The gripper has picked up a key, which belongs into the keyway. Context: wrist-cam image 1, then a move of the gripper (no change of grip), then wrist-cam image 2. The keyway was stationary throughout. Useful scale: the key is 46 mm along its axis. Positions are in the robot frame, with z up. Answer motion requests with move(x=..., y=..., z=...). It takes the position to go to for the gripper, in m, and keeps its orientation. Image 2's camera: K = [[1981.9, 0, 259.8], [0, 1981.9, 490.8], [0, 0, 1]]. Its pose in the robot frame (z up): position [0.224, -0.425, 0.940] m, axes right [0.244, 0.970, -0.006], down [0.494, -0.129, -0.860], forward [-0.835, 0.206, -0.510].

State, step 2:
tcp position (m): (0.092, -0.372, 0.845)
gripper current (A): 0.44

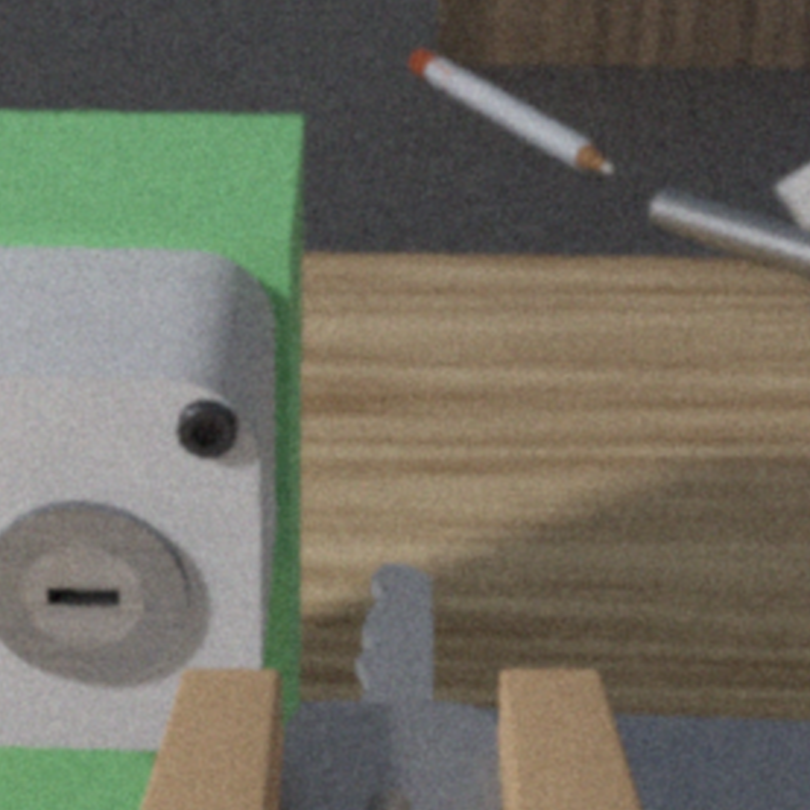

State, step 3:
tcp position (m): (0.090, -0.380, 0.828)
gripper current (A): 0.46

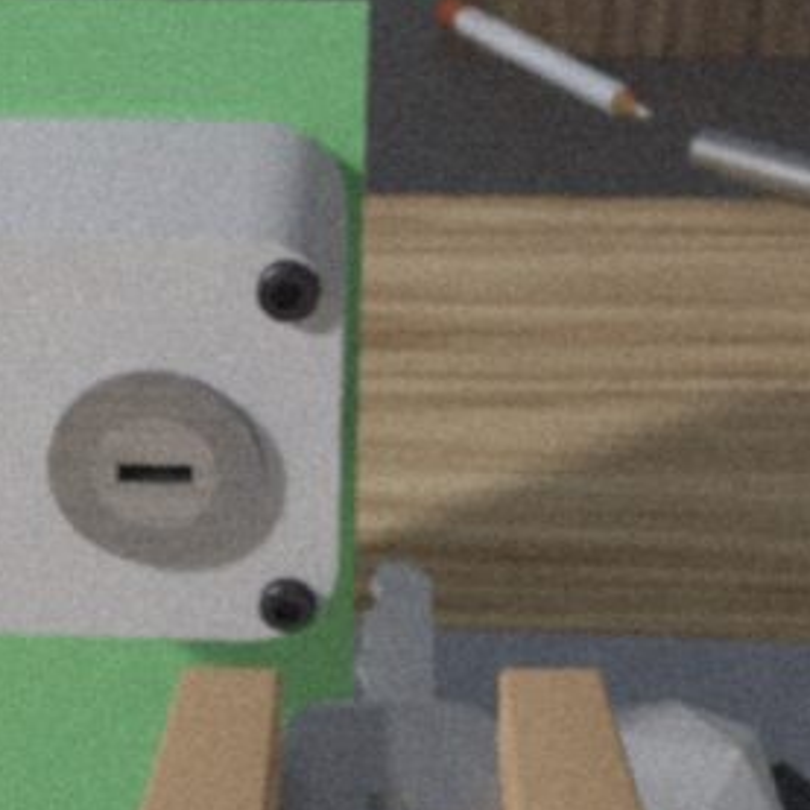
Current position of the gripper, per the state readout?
(0.090, -0.380, 0.828)
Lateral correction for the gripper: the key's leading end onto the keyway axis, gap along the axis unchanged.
move(x=0.082, y=-0.405, z=0.833)
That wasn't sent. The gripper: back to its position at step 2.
move(x=0.092, y=-0.372, z=0.845)
